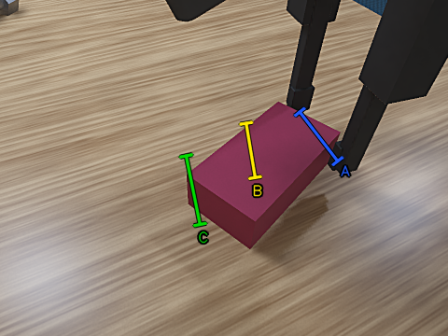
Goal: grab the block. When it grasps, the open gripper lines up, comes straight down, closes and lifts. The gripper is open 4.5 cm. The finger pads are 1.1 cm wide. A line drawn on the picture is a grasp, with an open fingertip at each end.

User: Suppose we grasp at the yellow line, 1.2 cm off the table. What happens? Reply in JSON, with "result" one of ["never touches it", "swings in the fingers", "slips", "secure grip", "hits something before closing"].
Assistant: {"result": "hits something before closing"}
